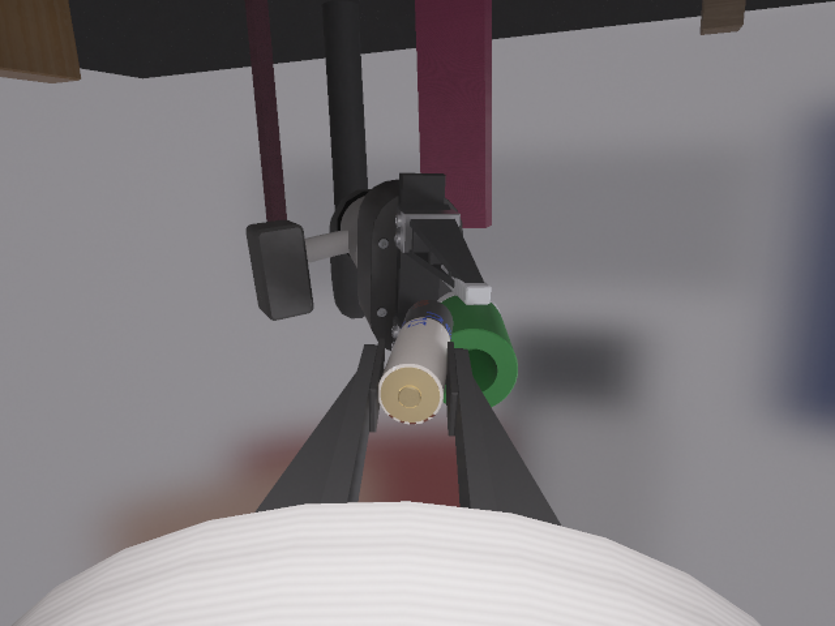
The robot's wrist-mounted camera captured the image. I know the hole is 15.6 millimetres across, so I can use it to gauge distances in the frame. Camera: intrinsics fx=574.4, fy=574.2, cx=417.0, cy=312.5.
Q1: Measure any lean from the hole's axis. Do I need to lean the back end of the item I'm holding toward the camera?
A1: No.
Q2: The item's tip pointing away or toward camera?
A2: away
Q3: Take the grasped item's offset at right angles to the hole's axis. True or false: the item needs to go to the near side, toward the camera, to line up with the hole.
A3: False
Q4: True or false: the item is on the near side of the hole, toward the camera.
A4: True
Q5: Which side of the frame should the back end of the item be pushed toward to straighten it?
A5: Right
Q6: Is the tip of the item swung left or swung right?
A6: It's swung right.
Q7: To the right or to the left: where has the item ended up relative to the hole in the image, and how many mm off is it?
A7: To the left, 11.6 mm
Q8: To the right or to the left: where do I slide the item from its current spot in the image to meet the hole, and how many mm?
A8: To the right, 11.6 mm
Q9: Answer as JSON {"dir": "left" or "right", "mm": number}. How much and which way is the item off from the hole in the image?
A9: {"dir": "left", "mm": 11.6}
